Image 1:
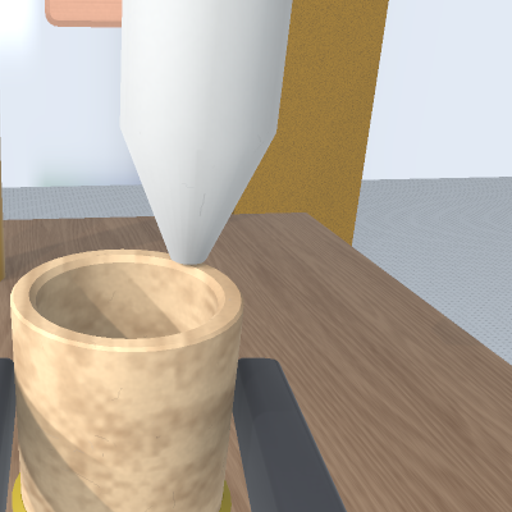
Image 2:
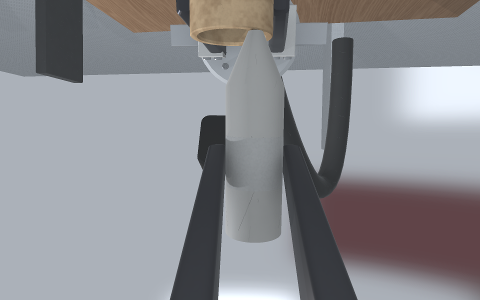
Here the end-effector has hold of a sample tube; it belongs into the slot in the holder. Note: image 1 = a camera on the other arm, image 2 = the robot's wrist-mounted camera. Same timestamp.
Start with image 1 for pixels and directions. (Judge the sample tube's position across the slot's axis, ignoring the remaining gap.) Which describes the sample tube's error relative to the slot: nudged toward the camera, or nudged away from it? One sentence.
It's nudged away from the camera.
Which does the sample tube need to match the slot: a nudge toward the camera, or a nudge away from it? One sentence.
It needs a nudge toward the camera.
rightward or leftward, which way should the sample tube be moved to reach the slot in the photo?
leftward
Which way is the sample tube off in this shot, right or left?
It's off to the right.
